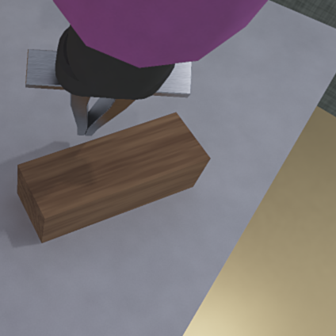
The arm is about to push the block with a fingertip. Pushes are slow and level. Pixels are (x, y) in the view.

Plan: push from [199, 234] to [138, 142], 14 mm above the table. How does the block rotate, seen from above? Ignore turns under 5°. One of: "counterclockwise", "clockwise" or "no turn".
counterclockwise
